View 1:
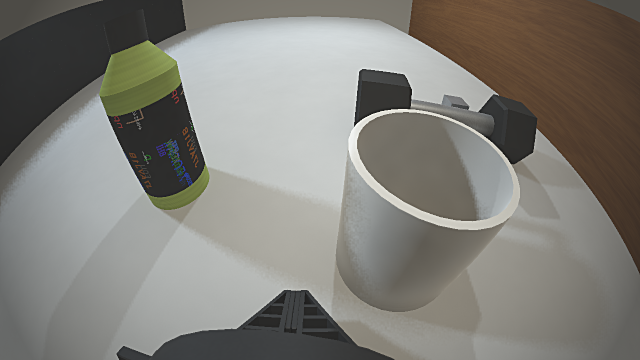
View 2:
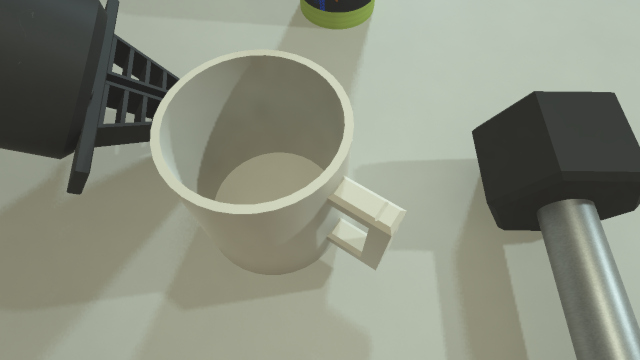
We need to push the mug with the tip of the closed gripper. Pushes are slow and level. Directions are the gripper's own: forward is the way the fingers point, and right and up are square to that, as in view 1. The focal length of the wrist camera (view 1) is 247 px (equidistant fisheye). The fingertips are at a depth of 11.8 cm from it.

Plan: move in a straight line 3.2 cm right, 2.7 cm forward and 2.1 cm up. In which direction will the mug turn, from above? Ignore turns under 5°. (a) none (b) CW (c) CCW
b

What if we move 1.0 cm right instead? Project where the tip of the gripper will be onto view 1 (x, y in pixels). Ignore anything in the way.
(315, 303)

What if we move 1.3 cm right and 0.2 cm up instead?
(321, 300)
